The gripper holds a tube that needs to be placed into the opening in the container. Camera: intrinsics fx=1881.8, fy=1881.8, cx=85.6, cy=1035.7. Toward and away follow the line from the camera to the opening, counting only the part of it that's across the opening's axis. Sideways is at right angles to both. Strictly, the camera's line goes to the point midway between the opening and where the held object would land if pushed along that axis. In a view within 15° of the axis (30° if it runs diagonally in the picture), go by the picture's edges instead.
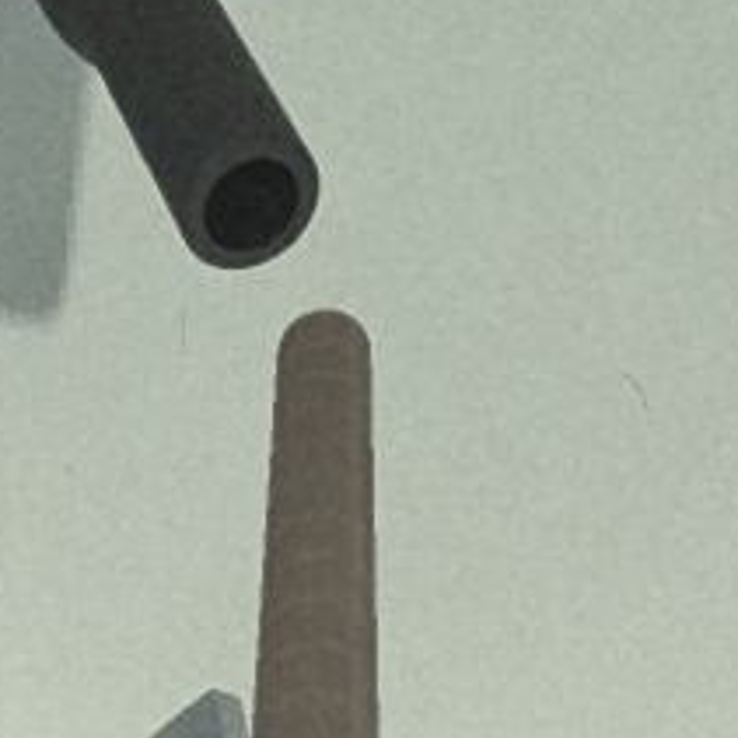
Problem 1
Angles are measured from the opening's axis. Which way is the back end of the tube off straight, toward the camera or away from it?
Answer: Toward the camera, by 22°.

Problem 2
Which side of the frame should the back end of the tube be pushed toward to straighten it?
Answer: Right

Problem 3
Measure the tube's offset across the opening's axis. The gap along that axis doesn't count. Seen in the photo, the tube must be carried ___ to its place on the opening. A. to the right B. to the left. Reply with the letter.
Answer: A

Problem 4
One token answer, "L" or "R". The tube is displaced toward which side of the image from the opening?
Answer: L

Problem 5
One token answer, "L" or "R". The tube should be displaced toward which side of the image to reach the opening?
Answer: R

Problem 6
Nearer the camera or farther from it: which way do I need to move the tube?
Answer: Nearer the camera.

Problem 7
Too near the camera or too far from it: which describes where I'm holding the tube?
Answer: Too far from it.
